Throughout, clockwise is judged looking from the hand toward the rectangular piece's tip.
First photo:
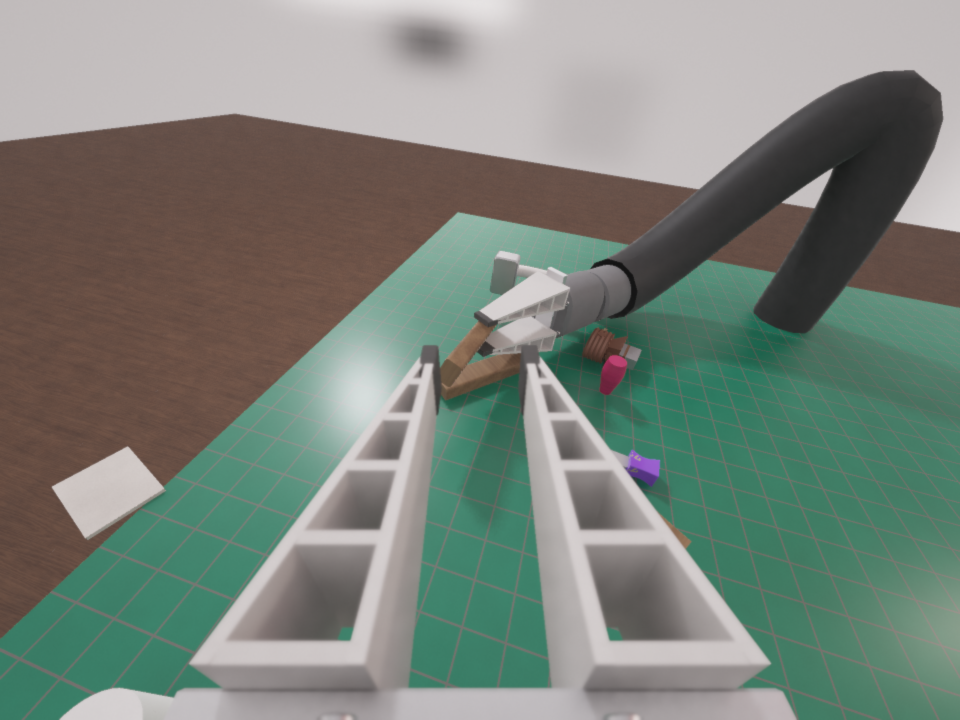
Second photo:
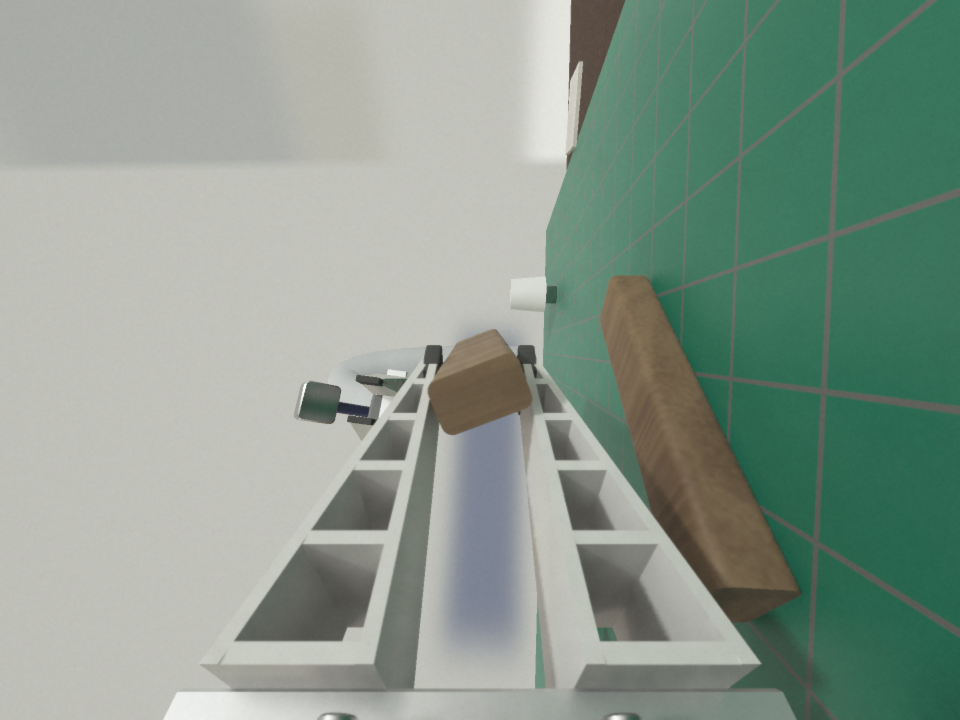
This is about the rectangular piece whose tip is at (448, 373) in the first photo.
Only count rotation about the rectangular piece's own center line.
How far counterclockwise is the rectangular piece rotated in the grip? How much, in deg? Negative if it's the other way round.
21
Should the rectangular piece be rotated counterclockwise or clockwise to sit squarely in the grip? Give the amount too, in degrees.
21° clockwise
